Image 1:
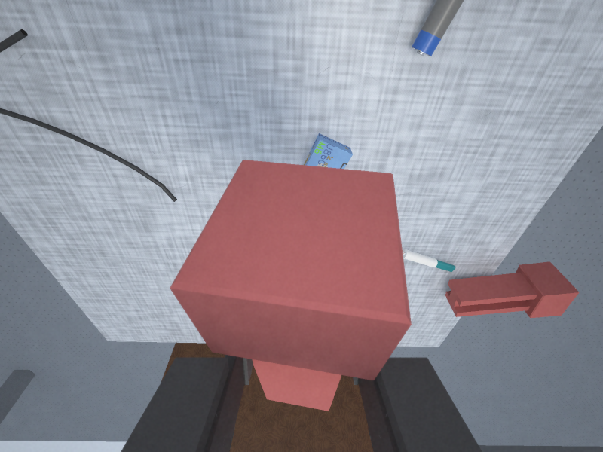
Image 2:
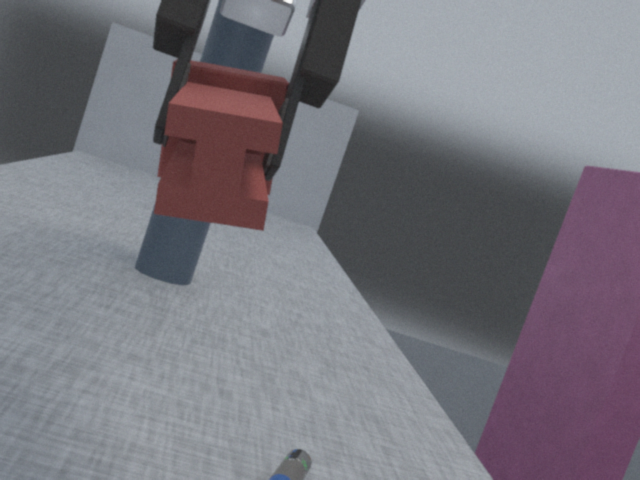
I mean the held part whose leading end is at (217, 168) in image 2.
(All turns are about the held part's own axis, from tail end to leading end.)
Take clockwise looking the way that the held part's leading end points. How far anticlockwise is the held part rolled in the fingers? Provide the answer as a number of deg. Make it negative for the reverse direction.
-9

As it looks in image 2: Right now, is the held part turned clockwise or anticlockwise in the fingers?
anticlockwise

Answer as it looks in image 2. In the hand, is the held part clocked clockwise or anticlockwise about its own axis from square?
anticlockwise

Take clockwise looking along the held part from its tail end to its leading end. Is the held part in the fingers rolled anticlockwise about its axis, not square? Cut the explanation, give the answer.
no
